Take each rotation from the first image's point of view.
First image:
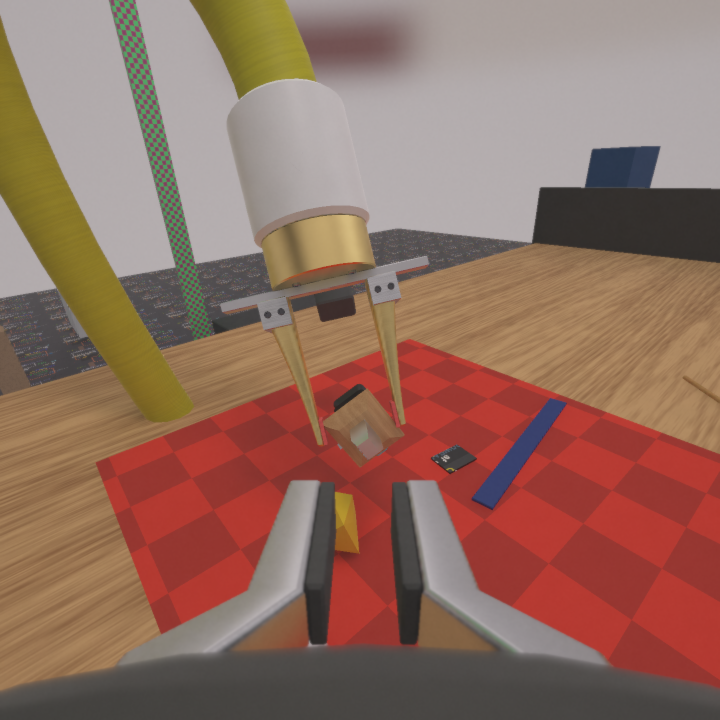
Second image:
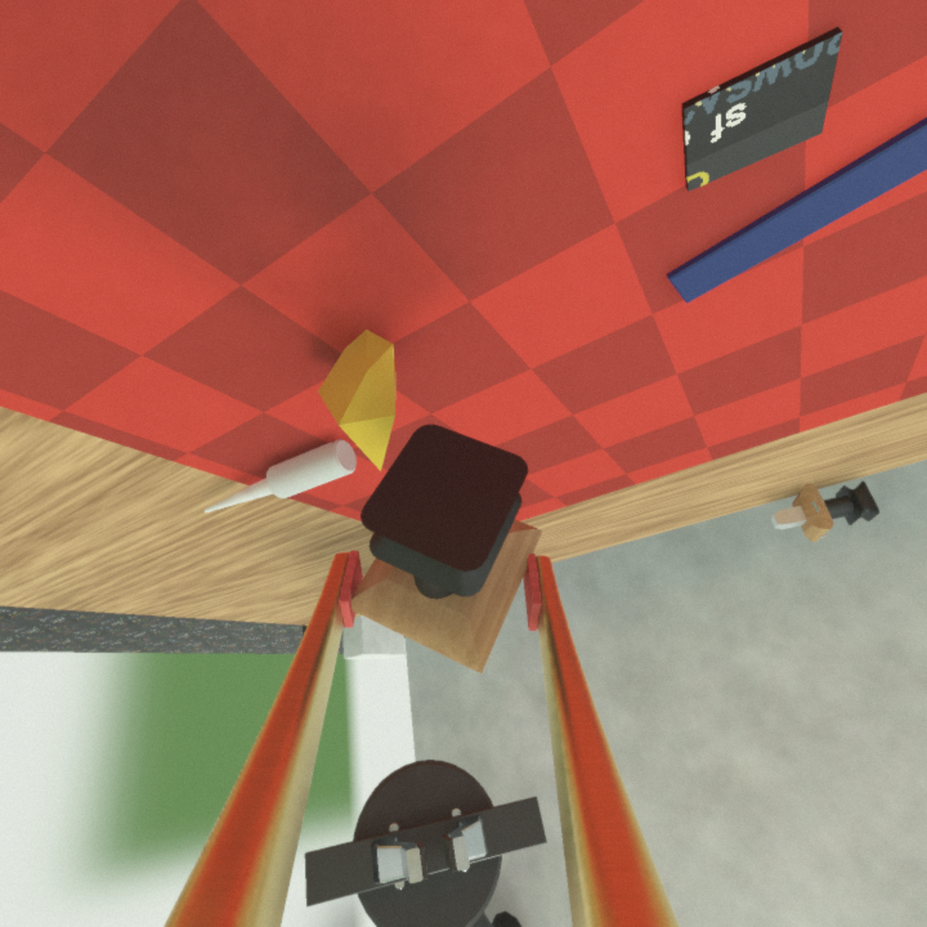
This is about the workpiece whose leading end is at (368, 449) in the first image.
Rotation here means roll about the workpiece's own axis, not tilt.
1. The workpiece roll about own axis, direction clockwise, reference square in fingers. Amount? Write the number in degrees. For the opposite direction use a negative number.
-25
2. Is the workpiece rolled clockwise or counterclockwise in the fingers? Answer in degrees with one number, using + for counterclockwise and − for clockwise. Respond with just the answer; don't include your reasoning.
25
